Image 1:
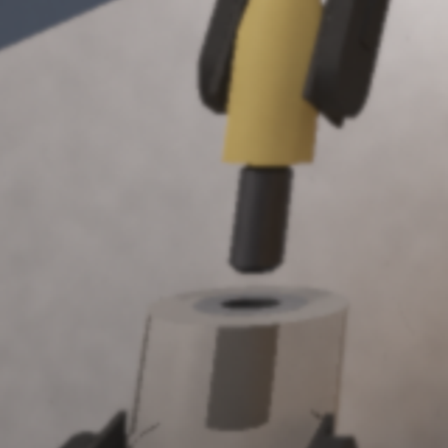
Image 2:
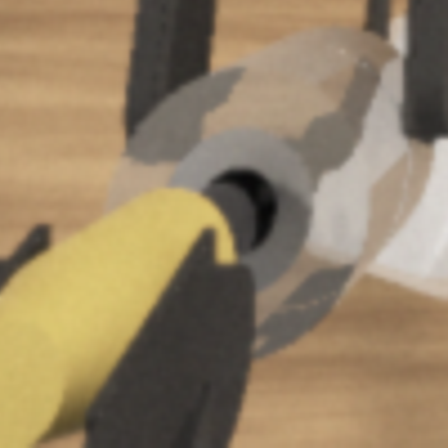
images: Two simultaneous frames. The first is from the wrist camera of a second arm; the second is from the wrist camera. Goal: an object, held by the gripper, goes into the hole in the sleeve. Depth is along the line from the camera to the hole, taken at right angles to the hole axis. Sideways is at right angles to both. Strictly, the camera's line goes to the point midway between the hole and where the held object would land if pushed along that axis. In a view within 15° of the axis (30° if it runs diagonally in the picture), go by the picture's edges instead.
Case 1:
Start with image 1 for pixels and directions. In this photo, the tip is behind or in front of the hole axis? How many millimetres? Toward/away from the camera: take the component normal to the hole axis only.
0 mm
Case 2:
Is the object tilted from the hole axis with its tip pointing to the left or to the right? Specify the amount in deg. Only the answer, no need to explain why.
0°
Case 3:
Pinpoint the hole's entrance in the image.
(251, 303)
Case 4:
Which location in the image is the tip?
(255, 271)
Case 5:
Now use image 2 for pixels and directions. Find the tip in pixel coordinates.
(221, 223)
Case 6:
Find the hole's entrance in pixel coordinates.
(236, 211)
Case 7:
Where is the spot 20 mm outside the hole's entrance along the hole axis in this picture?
(124, 296)
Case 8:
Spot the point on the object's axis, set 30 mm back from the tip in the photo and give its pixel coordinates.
(20, 375)
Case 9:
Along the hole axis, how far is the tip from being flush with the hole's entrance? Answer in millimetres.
3 mm
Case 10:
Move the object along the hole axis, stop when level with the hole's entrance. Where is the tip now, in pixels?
(236, 211)
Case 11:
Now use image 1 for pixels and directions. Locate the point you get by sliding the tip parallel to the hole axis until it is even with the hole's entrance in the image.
(251, 303)
